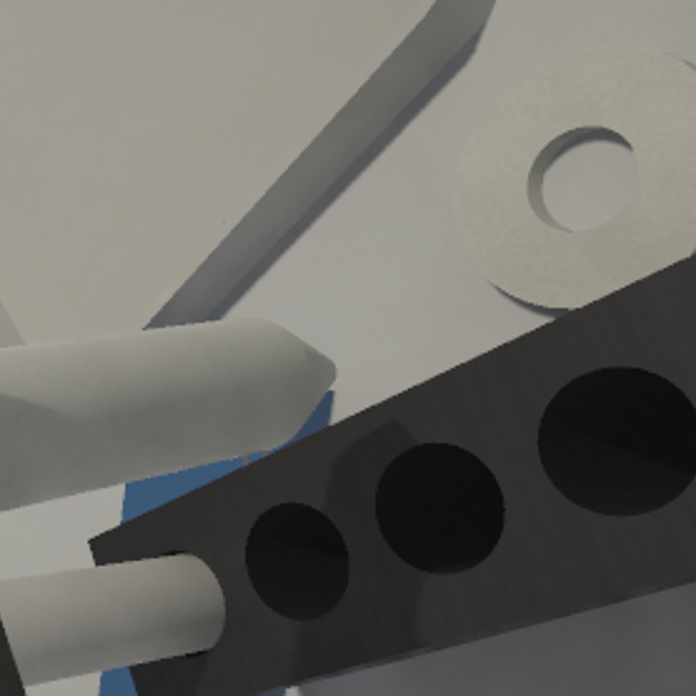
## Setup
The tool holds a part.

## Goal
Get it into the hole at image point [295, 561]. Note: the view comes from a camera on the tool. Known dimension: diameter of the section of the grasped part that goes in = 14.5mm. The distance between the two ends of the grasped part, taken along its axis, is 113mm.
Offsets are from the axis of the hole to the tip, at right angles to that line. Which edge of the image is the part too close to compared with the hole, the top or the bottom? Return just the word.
top
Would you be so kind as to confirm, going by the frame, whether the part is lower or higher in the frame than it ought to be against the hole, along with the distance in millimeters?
Higher, 22.8 mm
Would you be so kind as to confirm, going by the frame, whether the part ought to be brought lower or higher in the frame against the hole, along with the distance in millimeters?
Lower, 22.8 mm
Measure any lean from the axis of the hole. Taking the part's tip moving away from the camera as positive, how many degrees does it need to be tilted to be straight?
-2°
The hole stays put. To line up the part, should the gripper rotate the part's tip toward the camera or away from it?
Rotate the tip 2° toward the camera.
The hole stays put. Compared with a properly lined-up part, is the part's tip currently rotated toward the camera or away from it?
The tip is rotated 2° away from the camera.
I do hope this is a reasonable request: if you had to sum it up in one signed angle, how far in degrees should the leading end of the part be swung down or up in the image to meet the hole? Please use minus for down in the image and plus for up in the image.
-5°
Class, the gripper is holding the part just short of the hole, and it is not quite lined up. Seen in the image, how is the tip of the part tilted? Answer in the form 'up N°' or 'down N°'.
up 5°
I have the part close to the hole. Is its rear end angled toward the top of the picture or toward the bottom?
Bottom
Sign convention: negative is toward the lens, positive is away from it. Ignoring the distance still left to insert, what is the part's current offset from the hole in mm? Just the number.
-19.9
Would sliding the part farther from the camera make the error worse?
No
